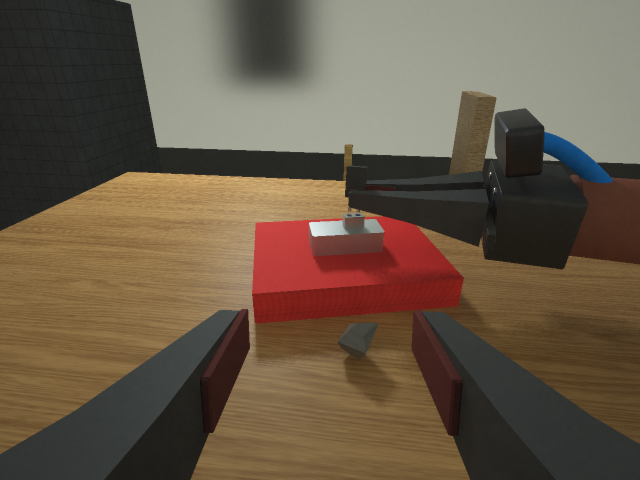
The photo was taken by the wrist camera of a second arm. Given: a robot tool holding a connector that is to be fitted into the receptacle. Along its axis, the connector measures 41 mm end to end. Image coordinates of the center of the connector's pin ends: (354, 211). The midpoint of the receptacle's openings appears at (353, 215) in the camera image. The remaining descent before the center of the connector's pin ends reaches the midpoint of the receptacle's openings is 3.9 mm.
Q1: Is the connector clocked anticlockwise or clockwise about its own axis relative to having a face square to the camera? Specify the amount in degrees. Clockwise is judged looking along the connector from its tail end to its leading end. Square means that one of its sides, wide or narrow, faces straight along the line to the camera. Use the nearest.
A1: Hard to tell from this view: probably between 39 degrees clockwise and 0 degrees. I'd look again from closer, or from another side.

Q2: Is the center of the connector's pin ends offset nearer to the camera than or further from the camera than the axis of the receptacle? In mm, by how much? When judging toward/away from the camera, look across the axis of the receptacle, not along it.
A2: Hard to tell from this view: probably between 10.0 mm nearer and 1.0 mm further. I'd look again from closer, or from another side.
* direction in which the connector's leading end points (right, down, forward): [-0.05, 0.96, 0.29]

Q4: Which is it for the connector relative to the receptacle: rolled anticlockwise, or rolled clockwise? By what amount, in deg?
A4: Can't tell exactly from this view: probably between 53 degrees clockwise and 14 degrees clockwise. A closer look or another angle would help.
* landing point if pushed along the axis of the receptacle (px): (353, 215)

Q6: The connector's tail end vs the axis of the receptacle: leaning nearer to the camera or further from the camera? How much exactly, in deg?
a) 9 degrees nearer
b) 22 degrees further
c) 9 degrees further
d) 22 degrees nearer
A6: c

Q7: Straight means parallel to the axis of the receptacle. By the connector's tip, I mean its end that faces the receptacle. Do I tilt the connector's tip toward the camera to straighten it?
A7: No.
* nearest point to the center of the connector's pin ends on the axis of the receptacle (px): (353, 211)
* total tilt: 9 degrees
